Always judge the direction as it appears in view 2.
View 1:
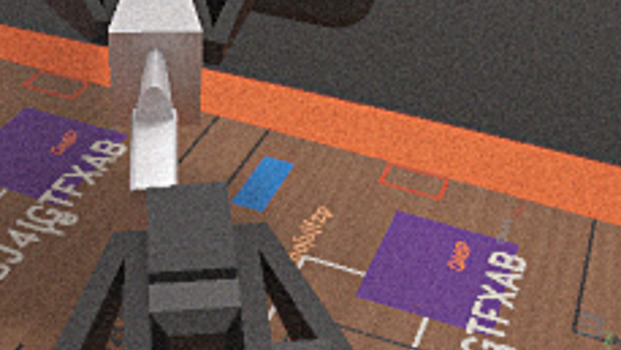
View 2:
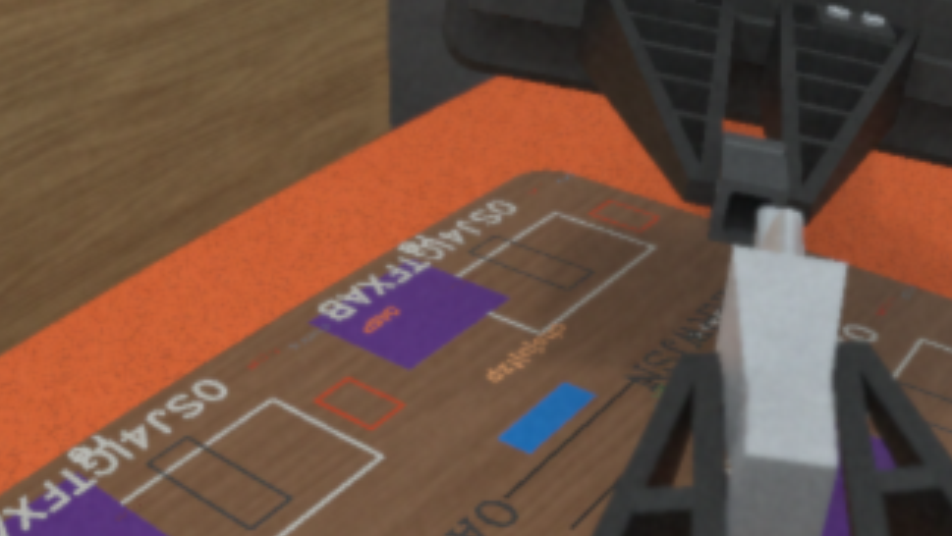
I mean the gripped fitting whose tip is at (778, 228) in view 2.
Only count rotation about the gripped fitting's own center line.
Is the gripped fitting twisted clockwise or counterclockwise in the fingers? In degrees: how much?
clockwise, 14 degrees
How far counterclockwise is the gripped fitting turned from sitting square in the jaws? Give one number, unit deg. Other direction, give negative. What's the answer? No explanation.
-14
